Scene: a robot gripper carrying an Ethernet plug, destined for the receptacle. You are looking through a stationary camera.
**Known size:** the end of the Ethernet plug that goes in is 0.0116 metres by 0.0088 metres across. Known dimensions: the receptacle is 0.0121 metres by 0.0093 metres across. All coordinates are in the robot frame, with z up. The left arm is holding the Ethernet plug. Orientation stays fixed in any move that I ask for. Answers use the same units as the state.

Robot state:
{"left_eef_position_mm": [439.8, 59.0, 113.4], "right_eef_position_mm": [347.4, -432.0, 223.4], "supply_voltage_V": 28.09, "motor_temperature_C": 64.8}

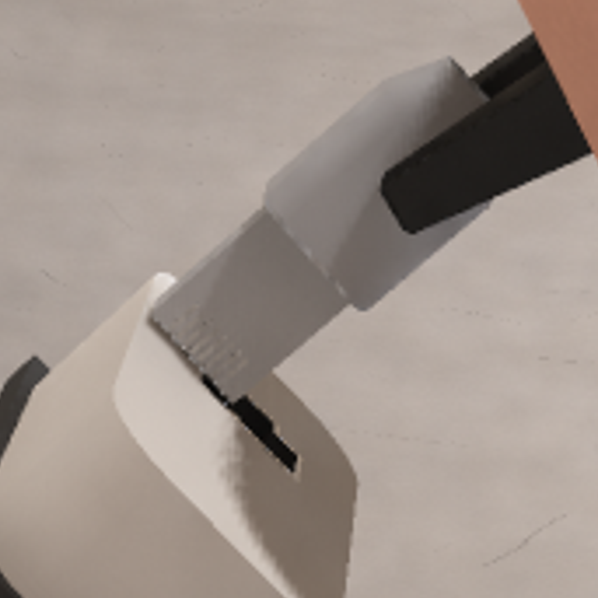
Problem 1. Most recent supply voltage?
28.09 V
